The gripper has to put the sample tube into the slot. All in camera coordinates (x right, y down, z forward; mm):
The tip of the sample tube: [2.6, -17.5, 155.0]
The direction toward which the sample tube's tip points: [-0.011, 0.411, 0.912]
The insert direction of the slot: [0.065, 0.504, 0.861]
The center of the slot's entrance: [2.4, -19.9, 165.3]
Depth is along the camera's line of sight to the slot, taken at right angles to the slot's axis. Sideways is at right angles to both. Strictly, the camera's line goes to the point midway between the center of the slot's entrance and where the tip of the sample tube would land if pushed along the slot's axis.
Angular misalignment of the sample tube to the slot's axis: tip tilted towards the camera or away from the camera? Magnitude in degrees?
away, 6°

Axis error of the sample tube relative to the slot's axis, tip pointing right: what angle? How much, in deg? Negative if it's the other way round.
-4

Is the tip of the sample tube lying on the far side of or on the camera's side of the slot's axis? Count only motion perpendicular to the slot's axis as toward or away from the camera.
camera's side
